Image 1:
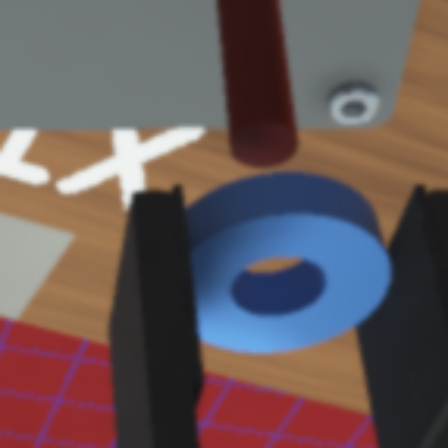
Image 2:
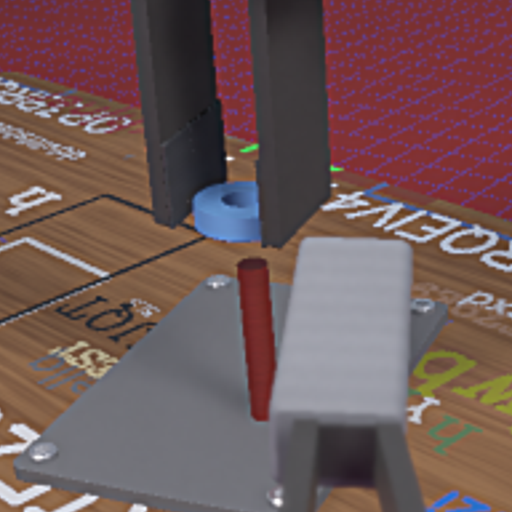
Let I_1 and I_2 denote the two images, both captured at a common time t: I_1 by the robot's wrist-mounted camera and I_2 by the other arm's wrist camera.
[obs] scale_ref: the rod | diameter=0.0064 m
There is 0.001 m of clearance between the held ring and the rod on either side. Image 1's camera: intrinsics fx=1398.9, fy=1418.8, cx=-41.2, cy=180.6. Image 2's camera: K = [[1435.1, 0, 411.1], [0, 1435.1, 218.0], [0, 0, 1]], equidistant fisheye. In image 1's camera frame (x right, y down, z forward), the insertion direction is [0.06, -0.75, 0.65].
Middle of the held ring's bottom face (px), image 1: (269, 242)
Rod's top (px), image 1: (264, 145)
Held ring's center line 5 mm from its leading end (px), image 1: (278, 286)
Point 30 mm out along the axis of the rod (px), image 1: (296, 426)
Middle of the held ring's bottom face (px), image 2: (243, 223)
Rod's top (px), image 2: (252, 263)
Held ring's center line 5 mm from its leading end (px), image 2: (242, 199)
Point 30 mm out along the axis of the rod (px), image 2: (240, 121)
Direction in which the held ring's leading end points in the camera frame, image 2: [-0.03, 0.92, 0.38]
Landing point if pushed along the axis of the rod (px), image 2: (247, 268)
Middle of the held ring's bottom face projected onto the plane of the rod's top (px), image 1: (260, 161)
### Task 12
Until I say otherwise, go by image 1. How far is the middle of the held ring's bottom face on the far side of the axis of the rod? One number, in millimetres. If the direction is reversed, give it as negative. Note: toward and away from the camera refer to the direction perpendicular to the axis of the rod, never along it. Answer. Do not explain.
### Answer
2.2
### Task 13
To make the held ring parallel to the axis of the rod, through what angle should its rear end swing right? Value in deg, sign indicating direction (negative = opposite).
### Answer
-4
